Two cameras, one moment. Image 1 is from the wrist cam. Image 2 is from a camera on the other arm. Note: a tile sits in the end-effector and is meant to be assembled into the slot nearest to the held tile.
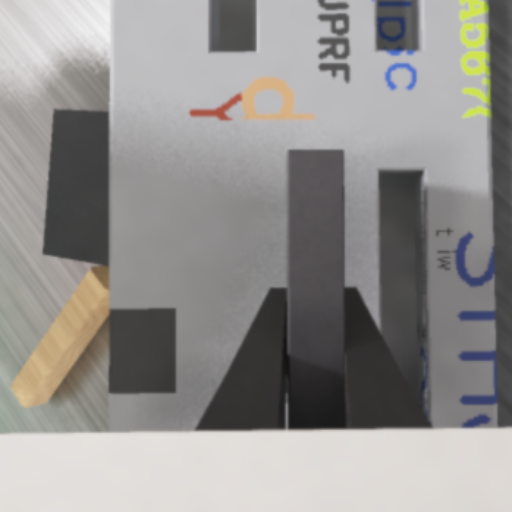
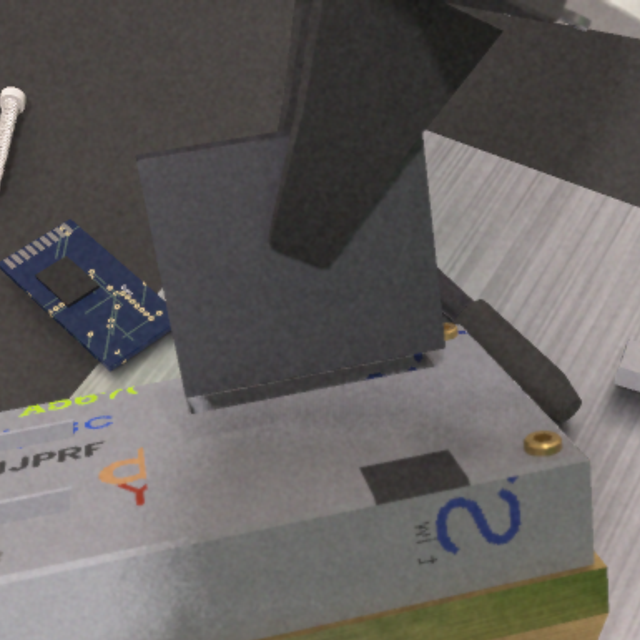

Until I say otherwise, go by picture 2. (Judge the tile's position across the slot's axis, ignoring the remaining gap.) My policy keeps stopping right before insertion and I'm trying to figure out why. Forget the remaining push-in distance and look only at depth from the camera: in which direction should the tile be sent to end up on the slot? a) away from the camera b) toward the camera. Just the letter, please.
a
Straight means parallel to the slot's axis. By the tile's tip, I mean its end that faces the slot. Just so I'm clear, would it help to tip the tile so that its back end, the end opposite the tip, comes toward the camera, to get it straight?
Yes
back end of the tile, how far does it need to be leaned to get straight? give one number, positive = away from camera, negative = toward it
-2°
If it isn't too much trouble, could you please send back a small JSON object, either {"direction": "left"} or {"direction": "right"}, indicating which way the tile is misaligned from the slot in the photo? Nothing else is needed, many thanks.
{"direction": "right"}
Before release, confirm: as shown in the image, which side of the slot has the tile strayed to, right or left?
Right
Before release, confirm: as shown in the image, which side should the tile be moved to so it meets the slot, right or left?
Left
